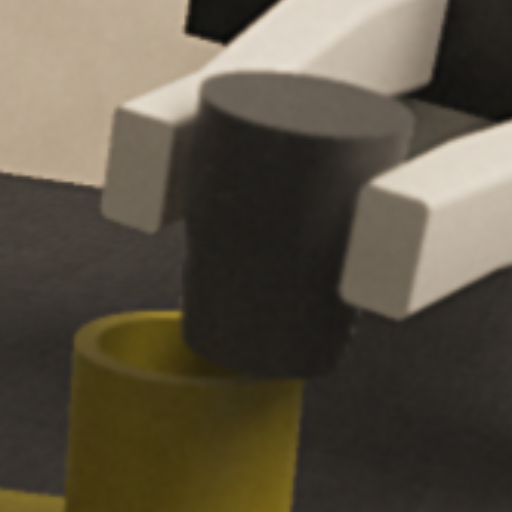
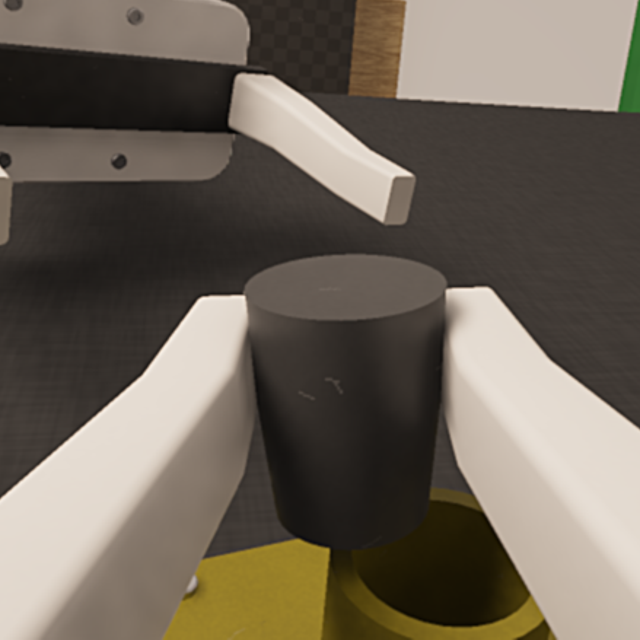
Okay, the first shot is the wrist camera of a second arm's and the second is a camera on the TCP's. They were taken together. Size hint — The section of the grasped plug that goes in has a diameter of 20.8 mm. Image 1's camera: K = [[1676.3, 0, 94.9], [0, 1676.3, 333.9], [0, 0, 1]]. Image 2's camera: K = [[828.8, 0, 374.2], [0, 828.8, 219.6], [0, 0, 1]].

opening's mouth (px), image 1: [189, 346]
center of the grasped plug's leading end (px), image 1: [262, 341]
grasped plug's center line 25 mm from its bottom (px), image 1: [302, 120]
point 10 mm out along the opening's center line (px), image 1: [196, 261]
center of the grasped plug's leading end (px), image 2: [352, 501]
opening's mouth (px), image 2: [443, 556]
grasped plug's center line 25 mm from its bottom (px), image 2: [346, 300]
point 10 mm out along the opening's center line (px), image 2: [454, 482]
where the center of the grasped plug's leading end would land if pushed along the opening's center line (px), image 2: [349, 529]
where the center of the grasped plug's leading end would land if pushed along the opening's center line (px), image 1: [258, 376]
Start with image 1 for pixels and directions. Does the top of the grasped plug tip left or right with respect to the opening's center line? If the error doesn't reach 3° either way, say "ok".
right
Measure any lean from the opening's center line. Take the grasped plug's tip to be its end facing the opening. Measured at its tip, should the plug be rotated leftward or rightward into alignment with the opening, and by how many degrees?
Rightward, 4.3°
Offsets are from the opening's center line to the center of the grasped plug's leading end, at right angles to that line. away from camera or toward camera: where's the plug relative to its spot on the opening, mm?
toward camera, 8 mm
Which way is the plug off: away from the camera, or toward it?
toward
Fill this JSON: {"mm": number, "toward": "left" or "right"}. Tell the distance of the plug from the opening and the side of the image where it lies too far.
{"mm": 8, "toward": "right"}
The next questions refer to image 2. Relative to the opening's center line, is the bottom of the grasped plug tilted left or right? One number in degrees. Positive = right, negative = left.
+6.9
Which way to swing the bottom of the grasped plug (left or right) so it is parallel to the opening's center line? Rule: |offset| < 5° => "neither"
left
